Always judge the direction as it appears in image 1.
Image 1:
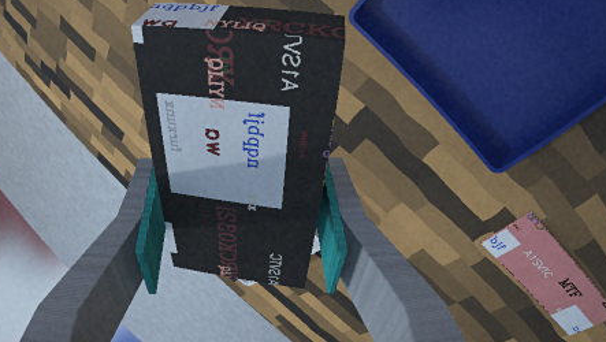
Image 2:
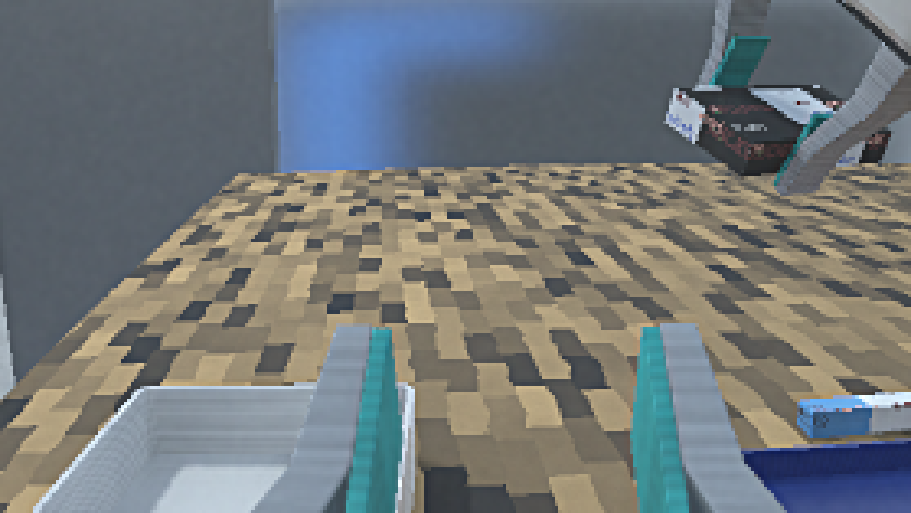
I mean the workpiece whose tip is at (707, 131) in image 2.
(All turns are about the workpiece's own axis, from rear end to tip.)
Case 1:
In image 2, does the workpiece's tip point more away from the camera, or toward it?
Toward
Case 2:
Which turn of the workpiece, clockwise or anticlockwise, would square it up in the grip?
Anticlockwise
